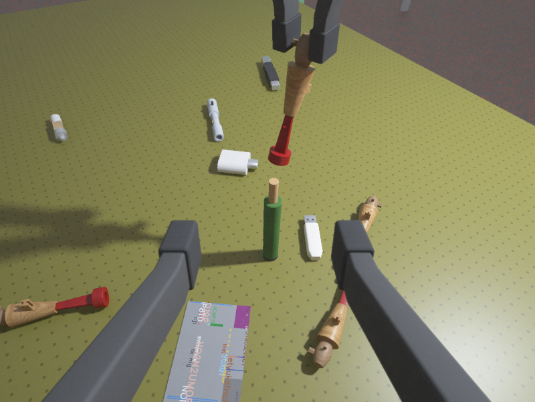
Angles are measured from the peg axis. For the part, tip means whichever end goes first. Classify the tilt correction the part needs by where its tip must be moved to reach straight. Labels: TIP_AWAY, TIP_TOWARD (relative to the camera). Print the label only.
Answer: TIP_AWAY
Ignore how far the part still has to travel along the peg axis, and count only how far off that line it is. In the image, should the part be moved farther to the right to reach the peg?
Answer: No
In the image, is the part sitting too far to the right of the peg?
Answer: Yes
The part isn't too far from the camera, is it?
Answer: Yes, it is.
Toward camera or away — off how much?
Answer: 20.1 mm away from the camera.
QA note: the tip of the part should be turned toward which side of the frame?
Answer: Right
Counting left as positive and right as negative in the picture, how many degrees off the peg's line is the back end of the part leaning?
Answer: -9°
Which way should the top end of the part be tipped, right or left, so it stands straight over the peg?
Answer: It should be tipped left.
